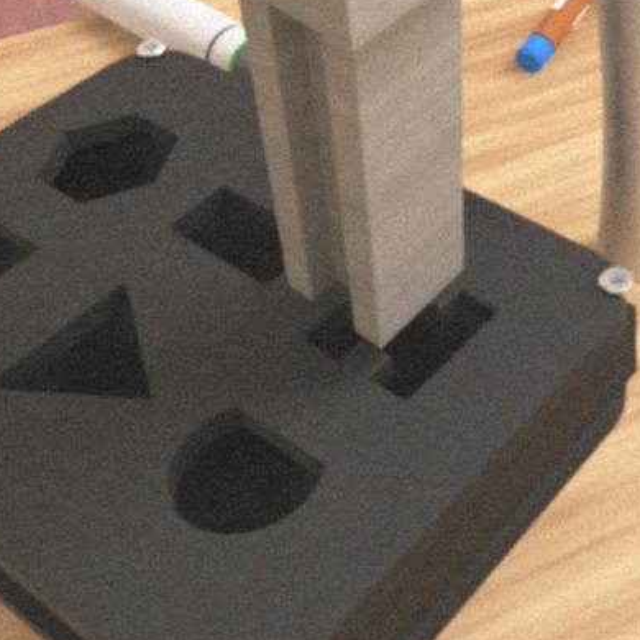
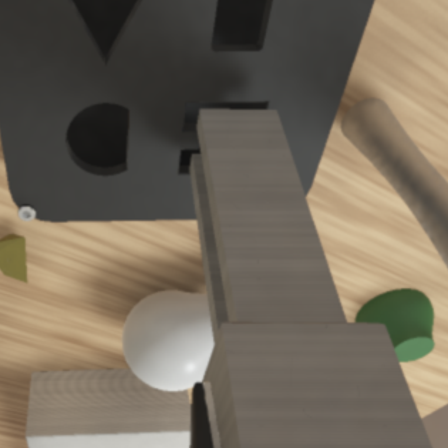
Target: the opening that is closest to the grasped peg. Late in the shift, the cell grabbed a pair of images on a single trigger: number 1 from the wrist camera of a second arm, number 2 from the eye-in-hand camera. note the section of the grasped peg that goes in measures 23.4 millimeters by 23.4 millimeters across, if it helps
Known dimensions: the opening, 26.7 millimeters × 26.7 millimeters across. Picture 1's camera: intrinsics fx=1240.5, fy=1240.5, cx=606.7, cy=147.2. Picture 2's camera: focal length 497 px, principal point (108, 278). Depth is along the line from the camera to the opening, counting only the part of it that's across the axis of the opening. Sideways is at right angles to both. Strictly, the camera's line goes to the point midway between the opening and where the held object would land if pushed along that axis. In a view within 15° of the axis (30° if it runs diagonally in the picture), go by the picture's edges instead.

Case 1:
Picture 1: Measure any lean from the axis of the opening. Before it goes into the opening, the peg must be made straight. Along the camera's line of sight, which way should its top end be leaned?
Away from the camera
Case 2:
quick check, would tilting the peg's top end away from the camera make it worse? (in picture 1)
no
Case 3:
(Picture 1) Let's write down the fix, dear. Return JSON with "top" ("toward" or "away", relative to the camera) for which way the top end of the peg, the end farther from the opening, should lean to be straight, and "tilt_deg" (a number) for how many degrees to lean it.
{"top": "away", "tilt_deg": 8}
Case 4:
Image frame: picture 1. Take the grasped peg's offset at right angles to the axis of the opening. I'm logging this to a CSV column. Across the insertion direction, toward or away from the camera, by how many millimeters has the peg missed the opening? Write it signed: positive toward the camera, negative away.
-4.2
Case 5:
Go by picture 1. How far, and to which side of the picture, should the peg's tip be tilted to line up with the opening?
4° to the right
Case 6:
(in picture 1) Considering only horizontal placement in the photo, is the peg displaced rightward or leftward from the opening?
It's displaced leftward.
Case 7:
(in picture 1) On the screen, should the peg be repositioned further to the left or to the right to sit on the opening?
It should be repositioned further to the right.
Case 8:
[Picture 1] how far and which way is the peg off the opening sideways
2.8 mm left
